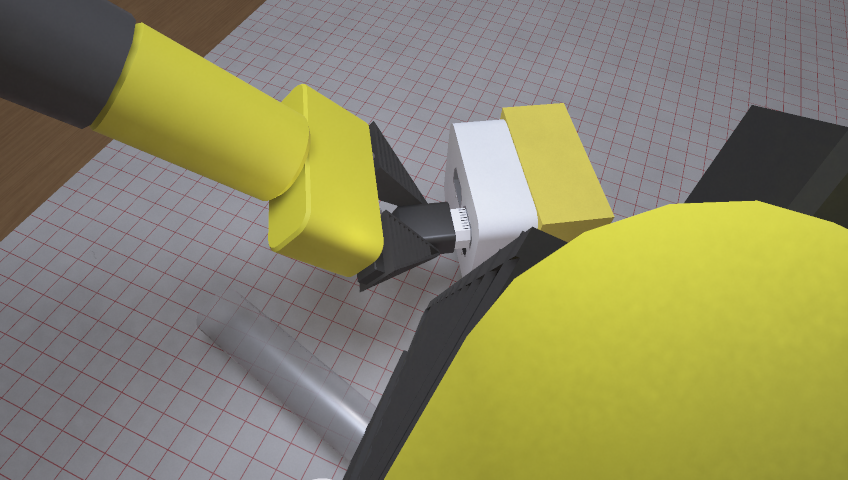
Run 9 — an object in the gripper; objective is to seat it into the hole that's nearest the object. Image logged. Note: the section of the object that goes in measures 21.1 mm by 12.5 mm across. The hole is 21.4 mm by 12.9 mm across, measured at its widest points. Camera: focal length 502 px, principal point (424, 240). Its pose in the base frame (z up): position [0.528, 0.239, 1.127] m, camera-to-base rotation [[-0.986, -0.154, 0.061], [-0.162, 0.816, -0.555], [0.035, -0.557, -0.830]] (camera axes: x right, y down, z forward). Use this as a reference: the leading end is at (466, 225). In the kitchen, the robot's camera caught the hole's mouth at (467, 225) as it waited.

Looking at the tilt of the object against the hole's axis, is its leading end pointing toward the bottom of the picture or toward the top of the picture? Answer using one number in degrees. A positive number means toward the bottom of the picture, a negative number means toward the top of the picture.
0
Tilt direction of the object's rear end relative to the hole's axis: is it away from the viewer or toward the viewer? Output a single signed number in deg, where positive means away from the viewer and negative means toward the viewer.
0
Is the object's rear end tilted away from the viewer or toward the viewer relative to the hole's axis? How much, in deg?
0°
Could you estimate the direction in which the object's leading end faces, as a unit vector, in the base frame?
[-0.95, -0.31, 0.00]
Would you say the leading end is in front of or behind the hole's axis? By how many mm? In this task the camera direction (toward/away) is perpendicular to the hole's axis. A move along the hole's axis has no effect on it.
Unclear from this view: probably between 4.0 mm in front and 8.0 mm behind. A closer look or another angle would help.
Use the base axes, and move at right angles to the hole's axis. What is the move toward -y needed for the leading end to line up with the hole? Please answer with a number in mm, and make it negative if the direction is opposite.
0.0
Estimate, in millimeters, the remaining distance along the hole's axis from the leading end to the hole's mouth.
0.2 mm
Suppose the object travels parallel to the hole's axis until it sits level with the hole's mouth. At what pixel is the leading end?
(467, 225)
